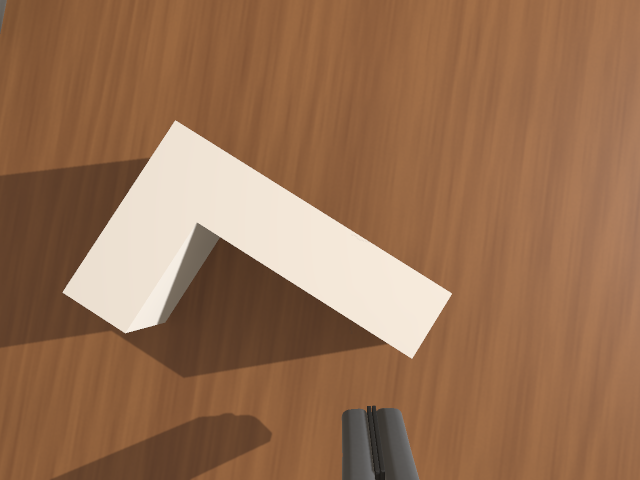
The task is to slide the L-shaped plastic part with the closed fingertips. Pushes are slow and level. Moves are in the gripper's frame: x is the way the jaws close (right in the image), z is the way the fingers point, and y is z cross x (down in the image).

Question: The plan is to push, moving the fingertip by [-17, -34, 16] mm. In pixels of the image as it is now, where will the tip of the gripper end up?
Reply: [293, 261]

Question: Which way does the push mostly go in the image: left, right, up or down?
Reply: up

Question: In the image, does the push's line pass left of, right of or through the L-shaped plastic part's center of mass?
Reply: Right of it

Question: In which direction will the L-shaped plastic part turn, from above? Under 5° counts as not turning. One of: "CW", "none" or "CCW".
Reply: CCW
